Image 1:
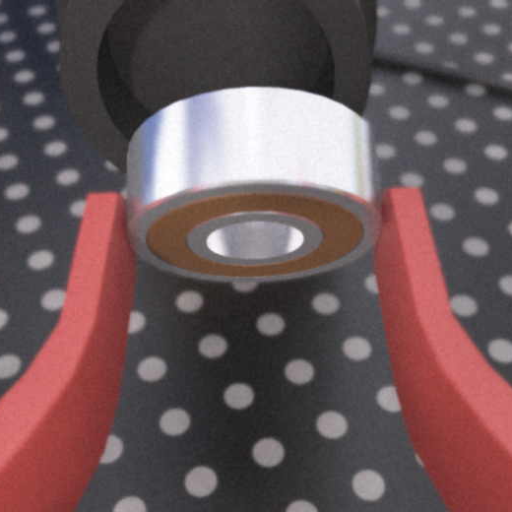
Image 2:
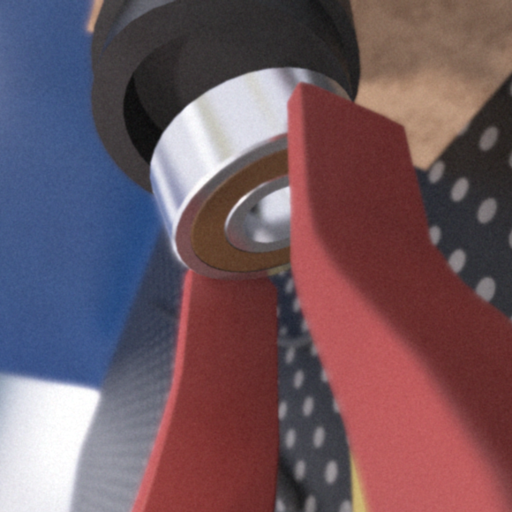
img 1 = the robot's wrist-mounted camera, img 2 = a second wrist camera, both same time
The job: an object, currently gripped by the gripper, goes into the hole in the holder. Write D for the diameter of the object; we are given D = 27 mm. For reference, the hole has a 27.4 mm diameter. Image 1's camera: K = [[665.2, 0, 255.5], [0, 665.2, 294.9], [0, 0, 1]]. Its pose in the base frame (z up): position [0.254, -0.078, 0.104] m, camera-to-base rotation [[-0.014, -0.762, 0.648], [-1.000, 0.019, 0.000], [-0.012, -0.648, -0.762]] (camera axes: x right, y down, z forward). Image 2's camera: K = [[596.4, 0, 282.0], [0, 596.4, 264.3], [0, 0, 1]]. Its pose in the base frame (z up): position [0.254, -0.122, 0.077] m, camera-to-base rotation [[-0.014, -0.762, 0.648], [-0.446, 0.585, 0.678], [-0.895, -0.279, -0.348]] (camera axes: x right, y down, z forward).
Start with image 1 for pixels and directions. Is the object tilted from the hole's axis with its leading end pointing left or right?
Left

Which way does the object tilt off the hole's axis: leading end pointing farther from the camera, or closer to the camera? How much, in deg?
Closer, 22°

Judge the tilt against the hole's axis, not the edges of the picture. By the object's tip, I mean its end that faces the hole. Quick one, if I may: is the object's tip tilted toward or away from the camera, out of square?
Toward

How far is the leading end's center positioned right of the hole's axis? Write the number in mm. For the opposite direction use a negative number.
4

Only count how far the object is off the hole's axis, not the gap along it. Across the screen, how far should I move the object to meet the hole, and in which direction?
4 mm to the left

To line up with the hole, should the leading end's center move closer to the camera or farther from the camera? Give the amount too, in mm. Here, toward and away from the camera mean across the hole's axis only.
Closer, 3 mm
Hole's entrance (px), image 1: [216, 86]
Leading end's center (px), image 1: [252, 161]
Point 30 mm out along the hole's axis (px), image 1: [208, 279]
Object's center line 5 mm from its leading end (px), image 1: [253, 202]
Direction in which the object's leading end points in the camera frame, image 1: [-0.04, -0.95, 0.31]
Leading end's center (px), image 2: [256, 157]
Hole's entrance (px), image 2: [224, 124]
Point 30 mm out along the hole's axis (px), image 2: [210, 296]
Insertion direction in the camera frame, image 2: [-0.01, -0.76, 0.65]
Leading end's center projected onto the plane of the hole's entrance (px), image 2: [257, 111]
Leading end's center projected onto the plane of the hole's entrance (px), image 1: [251, 110]

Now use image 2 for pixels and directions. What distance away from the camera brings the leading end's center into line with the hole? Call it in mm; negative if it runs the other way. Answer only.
2
